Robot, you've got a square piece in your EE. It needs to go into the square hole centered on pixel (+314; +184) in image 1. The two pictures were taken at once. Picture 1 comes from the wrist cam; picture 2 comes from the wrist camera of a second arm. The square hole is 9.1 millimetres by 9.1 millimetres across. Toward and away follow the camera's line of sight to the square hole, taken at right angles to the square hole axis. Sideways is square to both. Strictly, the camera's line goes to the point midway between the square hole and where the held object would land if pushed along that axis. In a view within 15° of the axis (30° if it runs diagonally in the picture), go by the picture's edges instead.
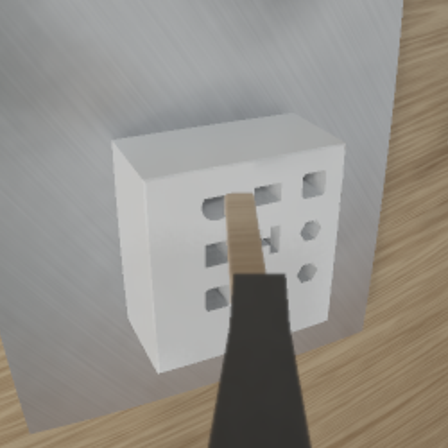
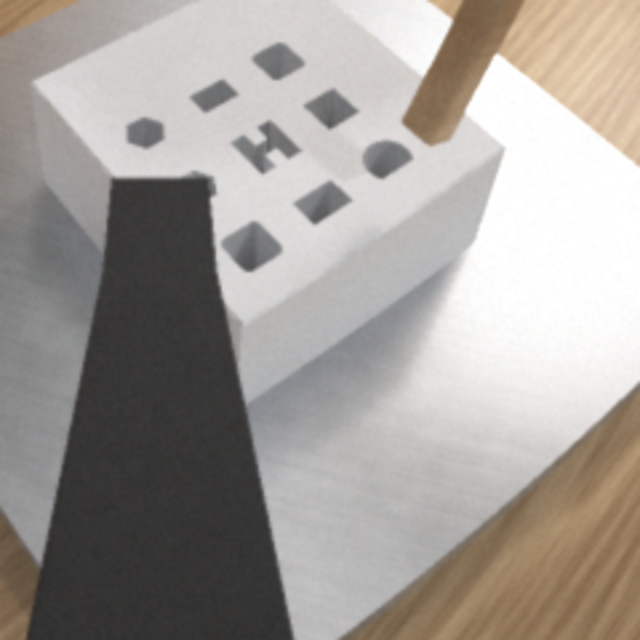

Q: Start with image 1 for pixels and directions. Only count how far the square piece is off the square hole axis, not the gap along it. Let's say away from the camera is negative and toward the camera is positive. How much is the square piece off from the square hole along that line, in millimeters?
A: +30 mm
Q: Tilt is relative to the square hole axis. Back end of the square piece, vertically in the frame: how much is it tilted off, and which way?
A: 16°, down
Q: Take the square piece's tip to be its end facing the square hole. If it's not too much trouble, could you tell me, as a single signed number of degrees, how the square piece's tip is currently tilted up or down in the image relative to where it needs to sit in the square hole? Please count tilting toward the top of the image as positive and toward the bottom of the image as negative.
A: +16°
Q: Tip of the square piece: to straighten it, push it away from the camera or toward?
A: Toward
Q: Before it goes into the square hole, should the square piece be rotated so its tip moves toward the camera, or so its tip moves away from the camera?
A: It should be rotated so its tip moves toward the camera.
